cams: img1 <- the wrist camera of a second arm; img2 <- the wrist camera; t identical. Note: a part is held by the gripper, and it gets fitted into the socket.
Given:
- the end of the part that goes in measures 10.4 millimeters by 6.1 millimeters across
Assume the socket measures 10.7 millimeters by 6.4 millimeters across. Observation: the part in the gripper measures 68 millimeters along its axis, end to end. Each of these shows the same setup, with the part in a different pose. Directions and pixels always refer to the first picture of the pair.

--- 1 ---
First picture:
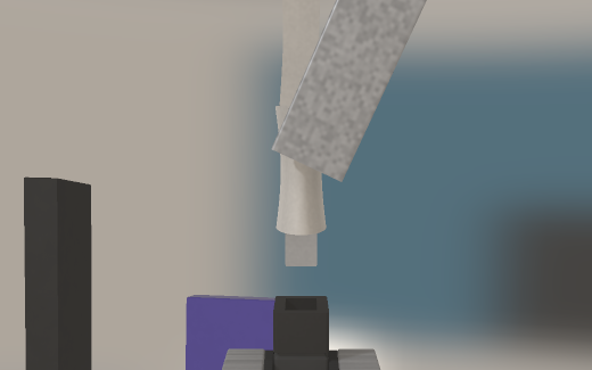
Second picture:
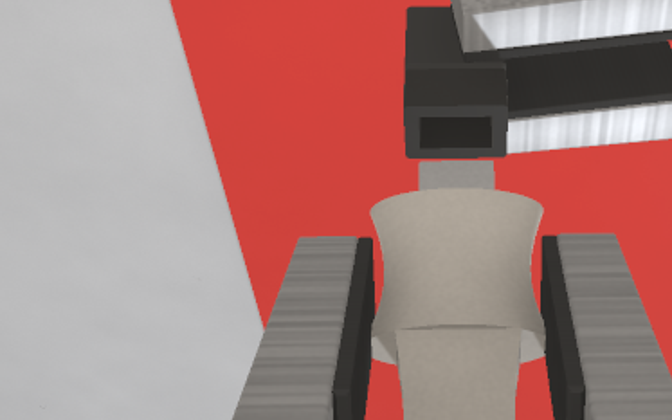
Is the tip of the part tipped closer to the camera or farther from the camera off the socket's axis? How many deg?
0.0°
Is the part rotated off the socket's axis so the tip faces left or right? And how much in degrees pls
0.0°
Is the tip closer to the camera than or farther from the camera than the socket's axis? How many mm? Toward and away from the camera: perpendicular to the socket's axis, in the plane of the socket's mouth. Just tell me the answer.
0 mm
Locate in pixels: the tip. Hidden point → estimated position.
(301, 262)

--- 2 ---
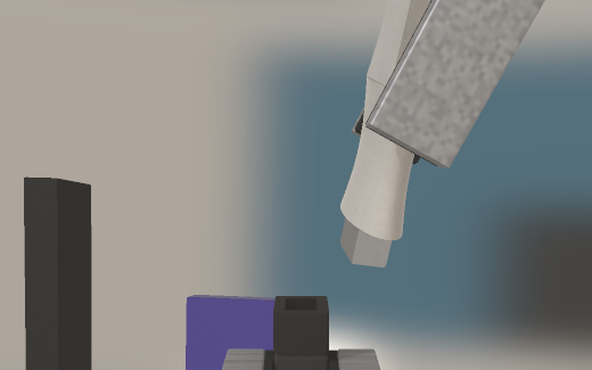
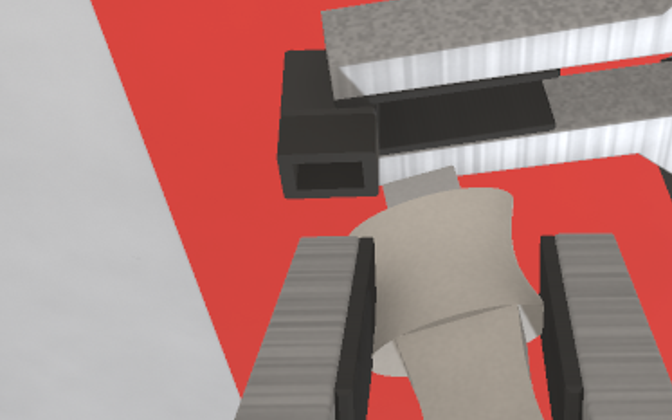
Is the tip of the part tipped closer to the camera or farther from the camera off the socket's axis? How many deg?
8.5° farther
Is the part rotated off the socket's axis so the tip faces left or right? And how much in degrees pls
10.6° left
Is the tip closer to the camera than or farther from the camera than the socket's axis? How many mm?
14 mm closer
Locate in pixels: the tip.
(361, 256)

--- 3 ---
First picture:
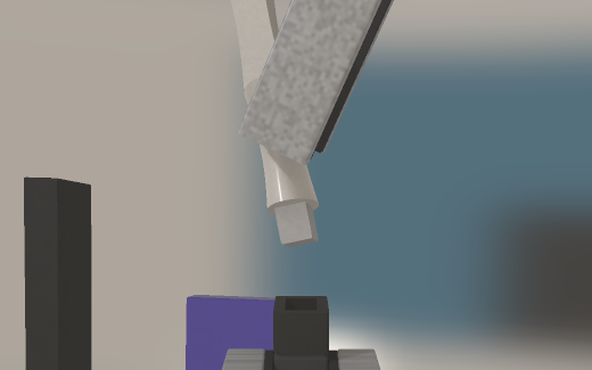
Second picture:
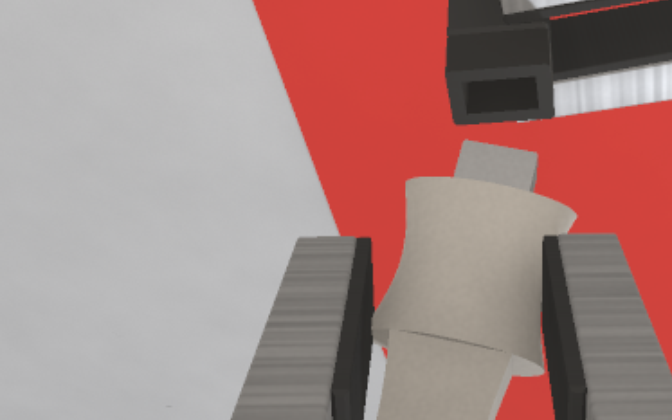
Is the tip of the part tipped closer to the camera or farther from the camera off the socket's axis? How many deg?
13.7° closer
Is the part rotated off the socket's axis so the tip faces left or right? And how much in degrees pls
11.2° right
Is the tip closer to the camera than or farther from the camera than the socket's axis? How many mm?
0 mm
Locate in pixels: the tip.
(300, 242)

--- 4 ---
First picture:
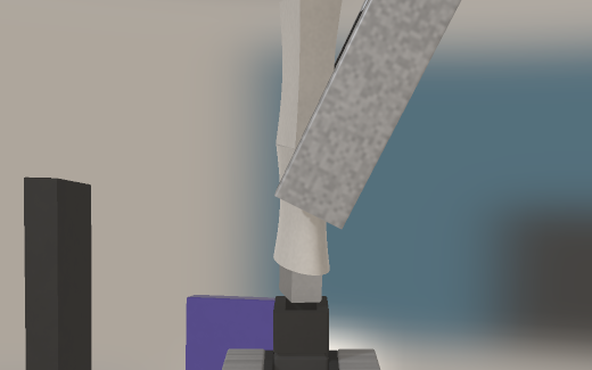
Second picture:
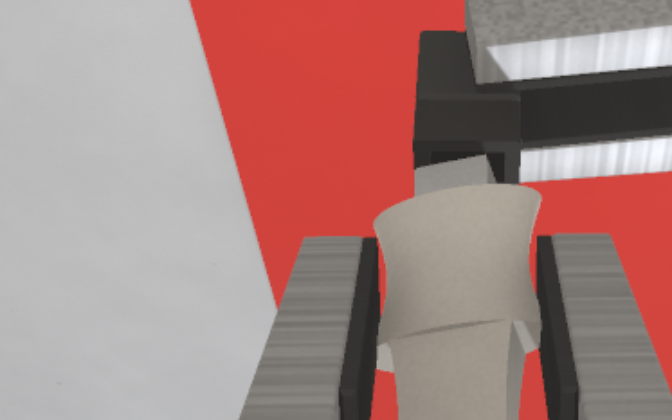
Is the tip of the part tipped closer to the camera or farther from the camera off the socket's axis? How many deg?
1.8° farther
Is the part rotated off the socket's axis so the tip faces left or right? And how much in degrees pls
1.9° left
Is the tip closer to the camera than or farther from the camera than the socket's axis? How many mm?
1 mm farther
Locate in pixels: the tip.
(299, 296)

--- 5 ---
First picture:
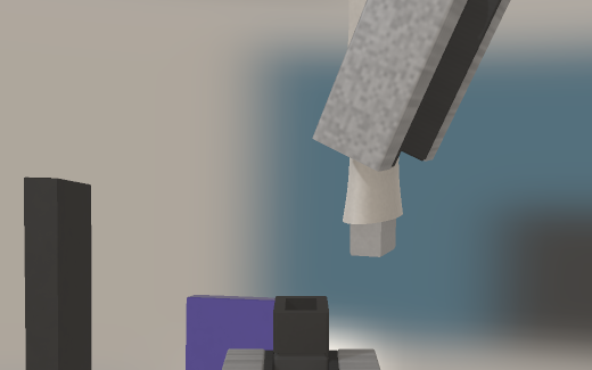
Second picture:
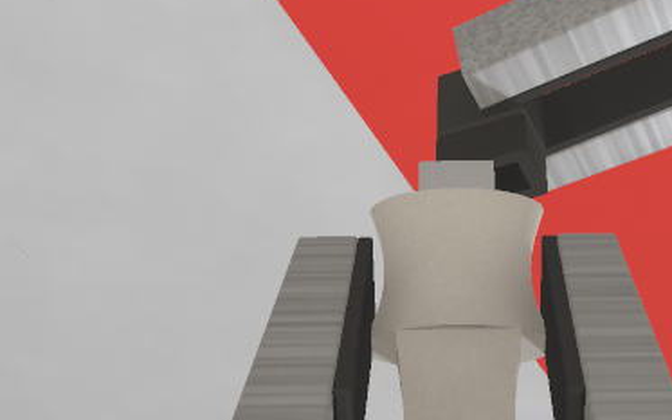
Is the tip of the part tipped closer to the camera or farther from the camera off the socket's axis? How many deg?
0.6° farther
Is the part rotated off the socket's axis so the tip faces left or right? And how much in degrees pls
0.5° right
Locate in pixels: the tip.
(373, 252)
